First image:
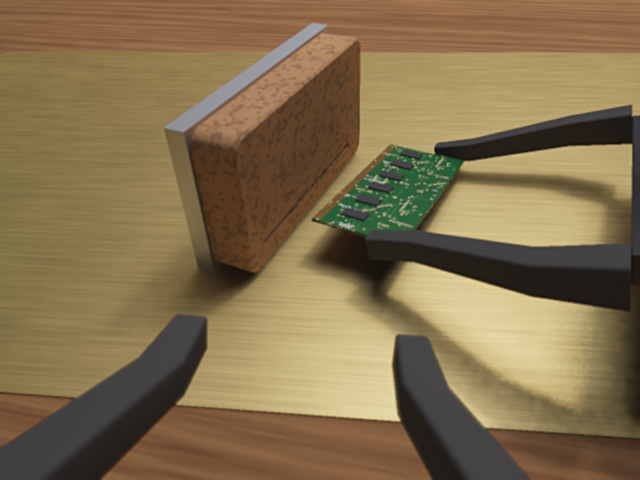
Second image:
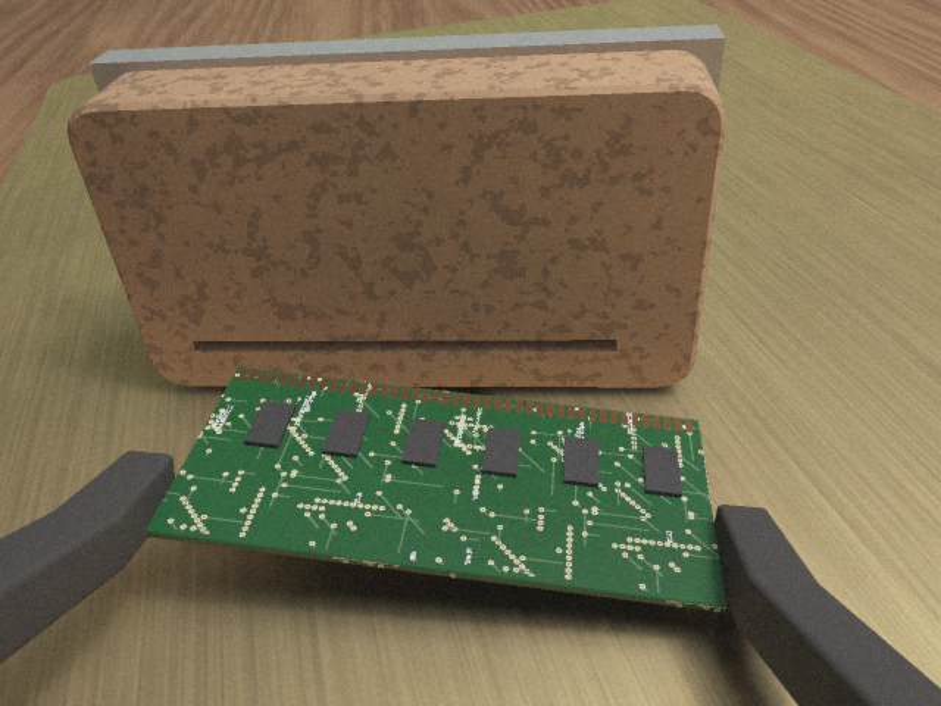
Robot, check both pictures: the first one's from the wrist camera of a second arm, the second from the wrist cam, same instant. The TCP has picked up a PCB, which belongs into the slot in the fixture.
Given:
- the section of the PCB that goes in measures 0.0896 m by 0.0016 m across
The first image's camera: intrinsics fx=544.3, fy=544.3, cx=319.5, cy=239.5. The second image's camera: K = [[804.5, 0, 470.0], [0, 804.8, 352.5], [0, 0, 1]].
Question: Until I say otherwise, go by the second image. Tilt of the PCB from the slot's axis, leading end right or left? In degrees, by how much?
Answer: Right, 2 deg
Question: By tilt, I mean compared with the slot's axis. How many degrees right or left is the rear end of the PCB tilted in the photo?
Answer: 2° left.
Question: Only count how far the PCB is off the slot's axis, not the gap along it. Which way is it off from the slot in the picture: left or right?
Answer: Right
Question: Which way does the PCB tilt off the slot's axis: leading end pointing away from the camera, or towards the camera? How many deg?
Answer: Towards, 1 deg
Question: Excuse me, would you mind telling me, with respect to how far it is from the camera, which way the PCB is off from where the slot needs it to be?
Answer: Too near the camera
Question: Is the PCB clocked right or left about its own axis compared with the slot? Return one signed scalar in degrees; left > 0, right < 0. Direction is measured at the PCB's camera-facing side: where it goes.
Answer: -6
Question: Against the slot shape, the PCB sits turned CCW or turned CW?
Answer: CW
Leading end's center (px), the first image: (355, 177)
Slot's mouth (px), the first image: (311, 187)
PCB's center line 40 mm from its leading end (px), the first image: (433, 197)
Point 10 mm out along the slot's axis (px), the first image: (330, 191)
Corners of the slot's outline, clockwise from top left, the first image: (348, 142), (348, 147), (266, 243), (265, 238)
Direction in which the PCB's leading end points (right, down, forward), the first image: [-0.88, -0.28, 0.38]
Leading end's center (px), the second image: (463, 395)
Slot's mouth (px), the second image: (399, 346)
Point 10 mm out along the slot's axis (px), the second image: (392, 375)
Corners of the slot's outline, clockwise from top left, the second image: (196, 341), (612, 339), (612, 351), (199, 352)
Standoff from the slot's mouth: 1.66 cm
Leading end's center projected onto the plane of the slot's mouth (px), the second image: (470, 344)
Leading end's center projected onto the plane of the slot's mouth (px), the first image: (325, 171)
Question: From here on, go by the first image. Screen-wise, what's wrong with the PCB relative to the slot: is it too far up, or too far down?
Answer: It's too far up on the screen.
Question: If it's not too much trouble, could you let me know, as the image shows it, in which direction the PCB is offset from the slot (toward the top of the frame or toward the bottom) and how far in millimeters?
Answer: Toward the top of the frame, 9.2 mm
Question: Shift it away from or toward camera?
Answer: Toward
